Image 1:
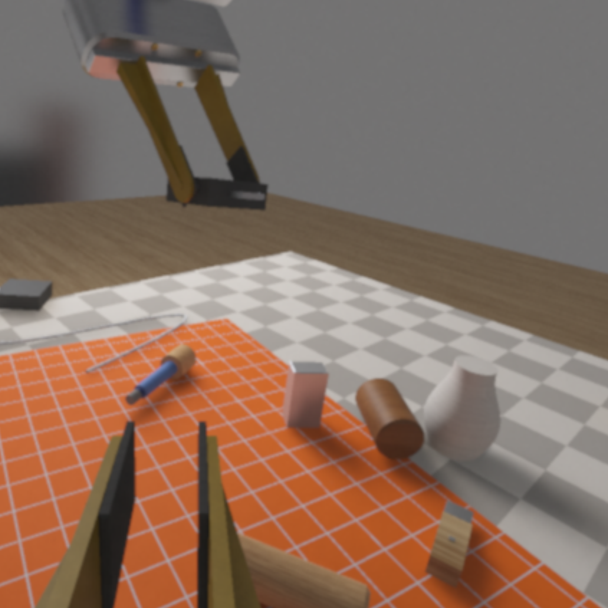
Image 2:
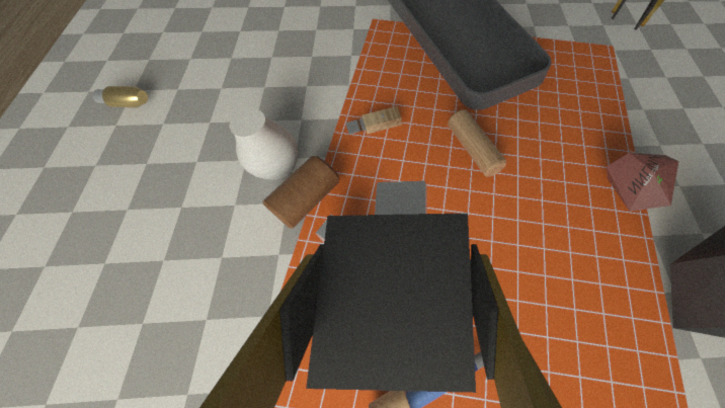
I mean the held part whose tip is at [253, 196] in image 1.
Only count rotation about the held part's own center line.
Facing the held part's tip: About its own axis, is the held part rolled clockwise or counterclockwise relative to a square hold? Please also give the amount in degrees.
clockwise, 6.6°
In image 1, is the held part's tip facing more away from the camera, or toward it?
toward
